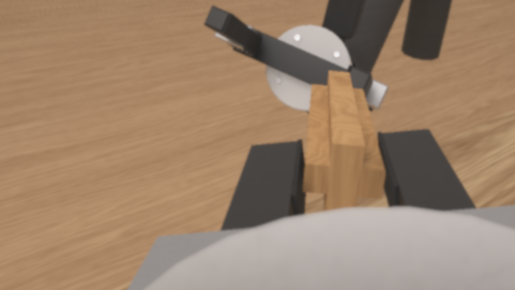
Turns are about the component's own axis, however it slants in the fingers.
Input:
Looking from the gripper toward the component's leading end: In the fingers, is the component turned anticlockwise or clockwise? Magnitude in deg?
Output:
11 degrees clockwise
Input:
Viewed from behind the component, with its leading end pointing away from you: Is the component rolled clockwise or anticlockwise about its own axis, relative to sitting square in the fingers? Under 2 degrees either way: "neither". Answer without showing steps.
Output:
clockwise
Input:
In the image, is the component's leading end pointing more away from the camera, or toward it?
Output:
away
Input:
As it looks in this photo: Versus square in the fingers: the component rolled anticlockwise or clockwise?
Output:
clockwise
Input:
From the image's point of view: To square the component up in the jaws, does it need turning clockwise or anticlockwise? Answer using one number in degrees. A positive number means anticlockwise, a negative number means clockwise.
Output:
11
